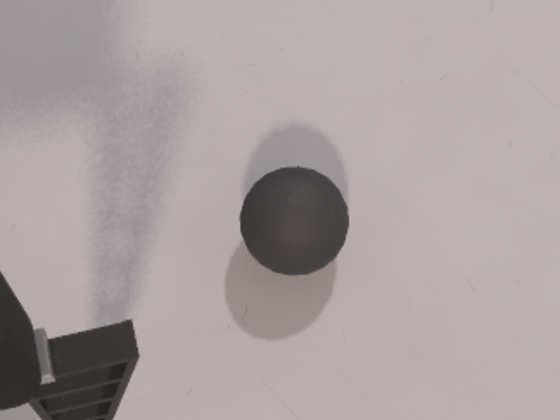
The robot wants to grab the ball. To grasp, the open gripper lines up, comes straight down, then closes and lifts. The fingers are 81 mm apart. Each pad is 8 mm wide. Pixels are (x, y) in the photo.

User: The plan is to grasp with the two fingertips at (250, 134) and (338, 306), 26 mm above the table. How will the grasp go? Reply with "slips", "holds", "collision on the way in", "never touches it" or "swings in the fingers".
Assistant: holds
